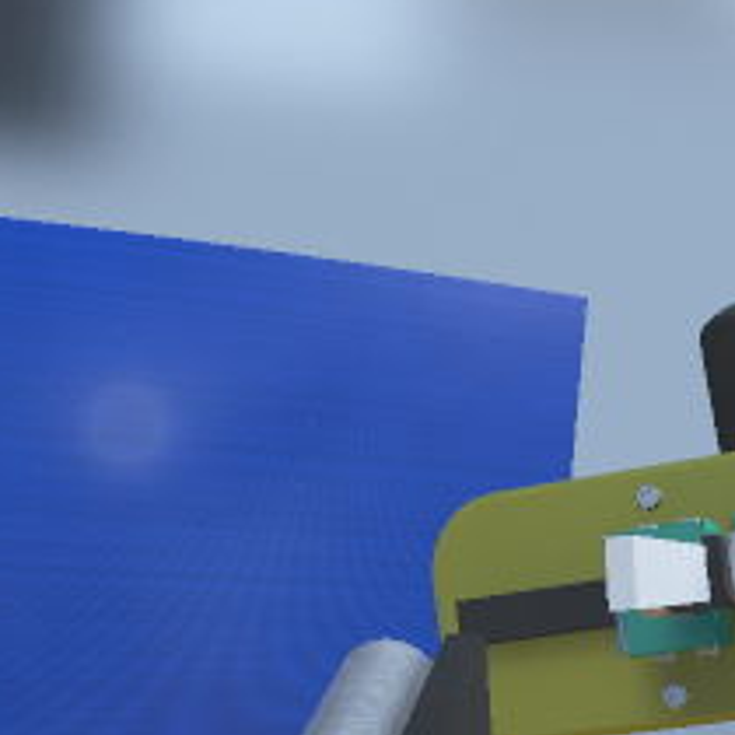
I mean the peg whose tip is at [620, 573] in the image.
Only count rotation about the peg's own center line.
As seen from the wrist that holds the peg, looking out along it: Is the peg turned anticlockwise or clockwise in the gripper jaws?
Anticlockwise
